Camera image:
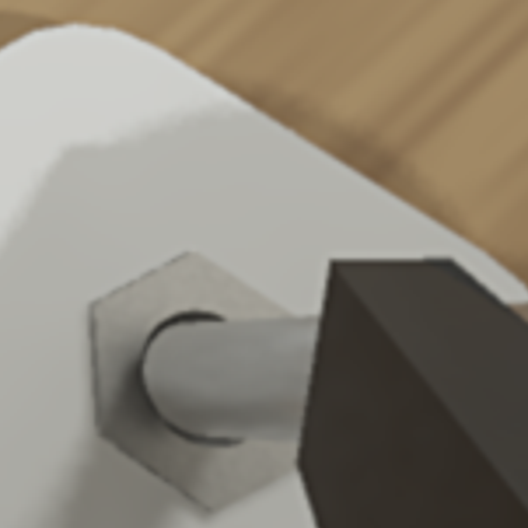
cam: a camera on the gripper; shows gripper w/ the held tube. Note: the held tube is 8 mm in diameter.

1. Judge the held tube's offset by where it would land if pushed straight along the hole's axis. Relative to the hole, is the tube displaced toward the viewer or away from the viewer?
Toward the viewer

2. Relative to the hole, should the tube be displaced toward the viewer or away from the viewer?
Away from the viewer

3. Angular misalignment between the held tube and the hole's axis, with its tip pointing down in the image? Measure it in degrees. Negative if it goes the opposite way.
0.2

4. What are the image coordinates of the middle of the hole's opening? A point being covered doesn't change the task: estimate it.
[205, 378]

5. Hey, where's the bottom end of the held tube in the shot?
[197, 378]

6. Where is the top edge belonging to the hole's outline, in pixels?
[195, 310]

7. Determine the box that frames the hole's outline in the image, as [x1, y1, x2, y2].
[140, 310, 271, 448]

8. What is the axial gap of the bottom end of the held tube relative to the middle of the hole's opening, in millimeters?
2.3 mm

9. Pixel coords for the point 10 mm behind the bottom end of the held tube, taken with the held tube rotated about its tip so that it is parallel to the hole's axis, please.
[264, 380]

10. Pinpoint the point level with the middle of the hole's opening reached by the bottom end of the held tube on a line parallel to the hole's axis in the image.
[183, 378]
